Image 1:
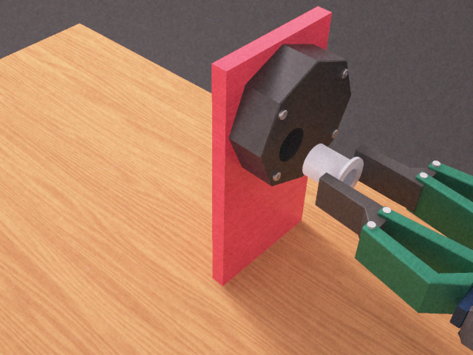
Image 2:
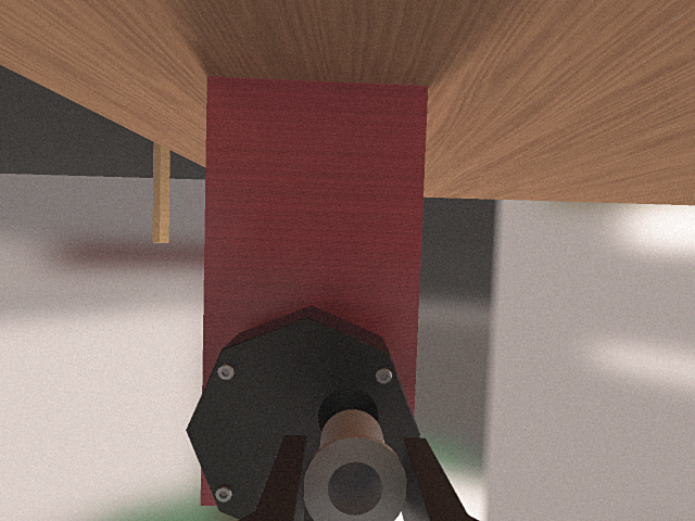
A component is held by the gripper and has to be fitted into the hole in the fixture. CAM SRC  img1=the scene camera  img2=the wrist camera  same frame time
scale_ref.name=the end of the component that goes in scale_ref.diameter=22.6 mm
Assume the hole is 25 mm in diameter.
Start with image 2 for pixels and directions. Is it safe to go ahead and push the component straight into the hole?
Yes. It's lined up and straight, so push it straight in.
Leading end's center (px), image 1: (313, 159)
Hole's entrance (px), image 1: (291, 145)
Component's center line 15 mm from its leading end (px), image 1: (332, 170)
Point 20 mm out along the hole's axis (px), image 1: (315, 159)
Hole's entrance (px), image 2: (348, 417)
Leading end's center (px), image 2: (351, 440)
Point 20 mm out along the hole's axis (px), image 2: (349, 442)
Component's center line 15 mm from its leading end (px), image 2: (353, 463)
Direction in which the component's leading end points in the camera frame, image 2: [-0.02, -0.05, 1.00]
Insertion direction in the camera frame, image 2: [-0.02, -0.05, 1.00]
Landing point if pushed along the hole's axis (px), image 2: (350, 416)
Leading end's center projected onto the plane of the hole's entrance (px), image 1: (290, 145)
